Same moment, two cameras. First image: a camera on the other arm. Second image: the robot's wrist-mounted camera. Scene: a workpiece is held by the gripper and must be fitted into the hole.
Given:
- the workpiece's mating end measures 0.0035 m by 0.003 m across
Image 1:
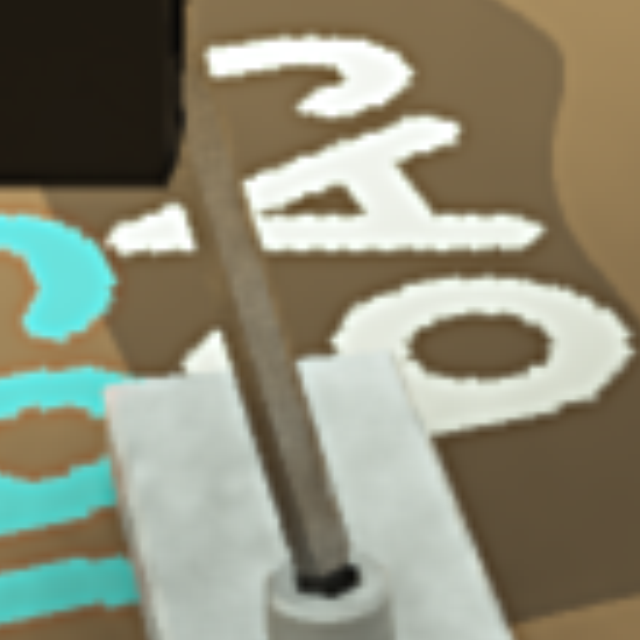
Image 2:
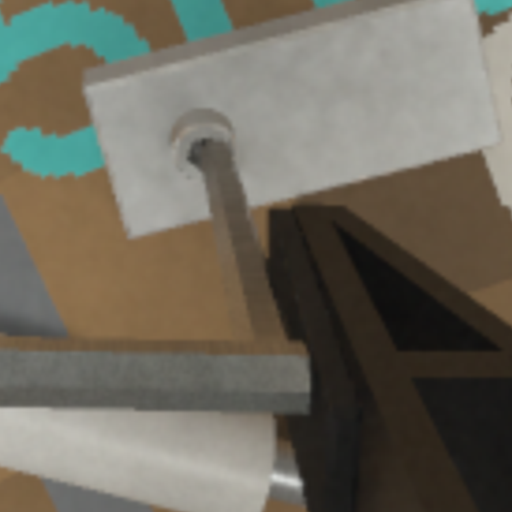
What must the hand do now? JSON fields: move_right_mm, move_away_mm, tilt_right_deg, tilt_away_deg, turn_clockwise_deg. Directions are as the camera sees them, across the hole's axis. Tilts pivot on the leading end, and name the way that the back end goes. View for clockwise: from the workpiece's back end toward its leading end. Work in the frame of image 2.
{"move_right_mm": -1.1, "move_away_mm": 0.1, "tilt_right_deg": 0, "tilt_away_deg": 12, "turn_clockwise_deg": -15}
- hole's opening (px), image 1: [327, 578]
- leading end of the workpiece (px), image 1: [324, 561]
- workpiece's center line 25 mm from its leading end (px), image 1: [200, 153]
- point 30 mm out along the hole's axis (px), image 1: [307, 59]
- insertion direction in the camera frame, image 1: [-0.05, 0.80, 0.60]
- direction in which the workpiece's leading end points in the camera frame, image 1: [0.15, 0.76, 0.63]
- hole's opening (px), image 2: [205, 154]
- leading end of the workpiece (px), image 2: [215, 153]
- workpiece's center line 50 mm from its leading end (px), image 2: [268, 358]
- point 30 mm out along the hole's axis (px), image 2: [238, 323]
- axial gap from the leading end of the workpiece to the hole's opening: 0.4 mm
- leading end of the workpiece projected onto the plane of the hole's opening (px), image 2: [215, 151]
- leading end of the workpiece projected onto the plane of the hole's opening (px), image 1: [324, 568]
